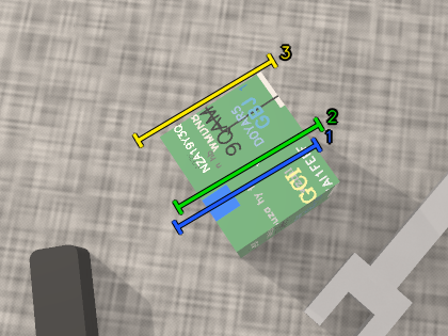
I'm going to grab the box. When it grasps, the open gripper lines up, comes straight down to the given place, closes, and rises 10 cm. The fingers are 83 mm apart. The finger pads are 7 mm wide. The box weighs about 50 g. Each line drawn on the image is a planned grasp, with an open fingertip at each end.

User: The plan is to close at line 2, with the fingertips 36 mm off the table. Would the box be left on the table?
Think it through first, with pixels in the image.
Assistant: Open fingertips: (178, 207) and (318, 124)
Way in: clear.
The fingers overlap it by 15 mm from their tips.
Width at the pads: 59 mm
Once gripped, the pads press on it head-on.
Weight: about 50 g
Center of mass: (250, 170), 1 mm horizontally from the middle of where it's gripped
The pads can hold that.
Answer: No.
